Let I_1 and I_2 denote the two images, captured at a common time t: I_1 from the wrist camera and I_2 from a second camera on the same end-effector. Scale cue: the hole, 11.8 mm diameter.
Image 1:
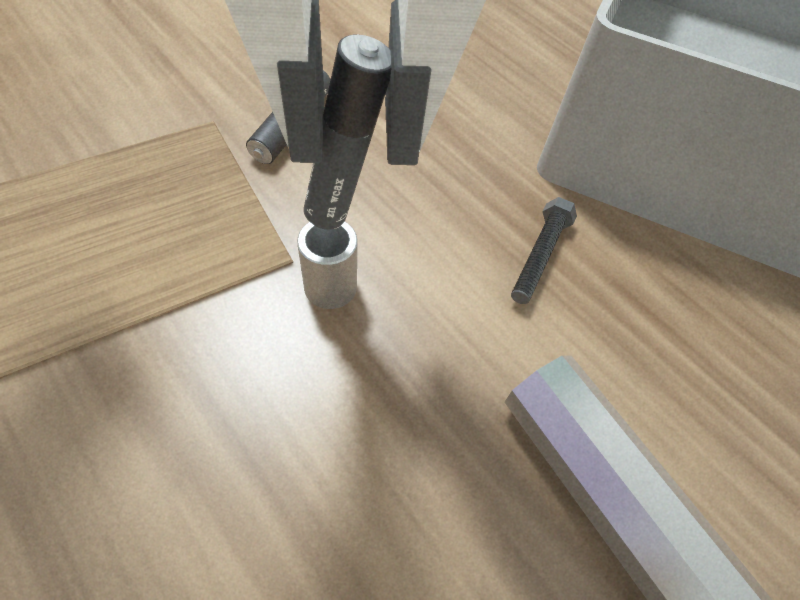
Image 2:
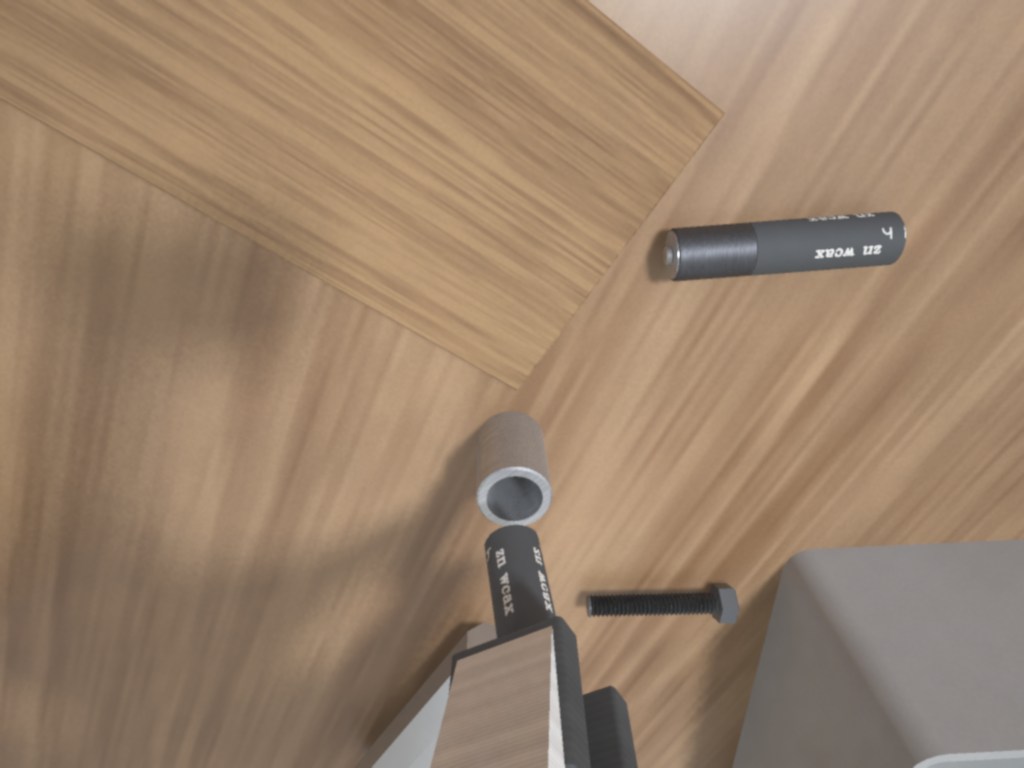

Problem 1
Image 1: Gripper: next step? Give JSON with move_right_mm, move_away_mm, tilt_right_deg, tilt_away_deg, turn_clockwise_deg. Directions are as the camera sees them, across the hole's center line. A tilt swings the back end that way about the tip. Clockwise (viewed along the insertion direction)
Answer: {"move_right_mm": 0.2, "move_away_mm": 1.3, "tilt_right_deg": -12, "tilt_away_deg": 1, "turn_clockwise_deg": 0}
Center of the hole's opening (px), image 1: (327, 239)
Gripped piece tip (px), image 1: (324, 213)
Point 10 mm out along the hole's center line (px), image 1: (325, 214)
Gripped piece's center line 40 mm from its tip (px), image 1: (362, 71)
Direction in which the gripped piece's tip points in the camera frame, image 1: [-0.28, 0.52, 0.81]
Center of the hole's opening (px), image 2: (514, 499)
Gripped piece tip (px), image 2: (511, 540)
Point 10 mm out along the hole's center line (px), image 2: (517, 532)
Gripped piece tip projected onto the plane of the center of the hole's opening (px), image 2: (508, 501)
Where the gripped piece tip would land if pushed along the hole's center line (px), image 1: (326, 243)

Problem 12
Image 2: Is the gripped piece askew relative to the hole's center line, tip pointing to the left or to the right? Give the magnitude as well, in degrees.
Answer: Left, 6 degrees
